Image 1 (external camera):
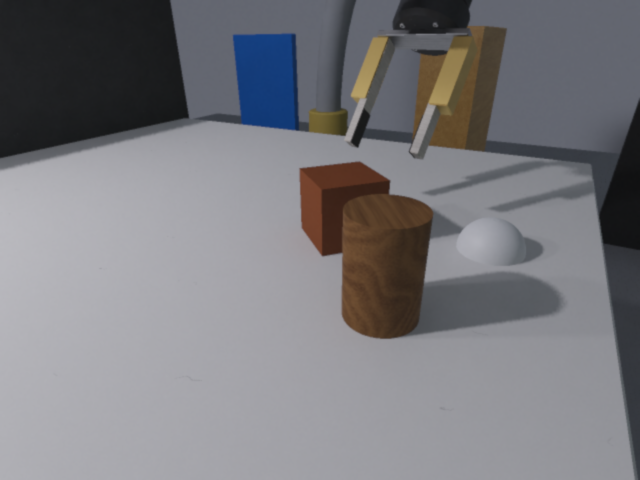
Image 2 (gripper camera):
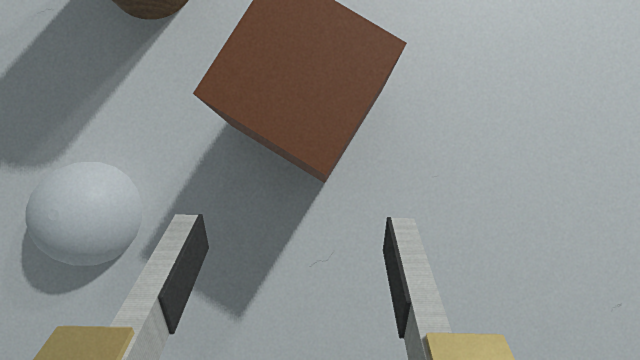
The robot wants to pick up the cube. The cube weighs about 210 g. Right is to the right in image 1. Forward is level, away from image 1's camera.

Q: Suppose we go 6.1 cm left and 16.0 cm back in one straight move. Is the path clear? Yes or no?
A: No
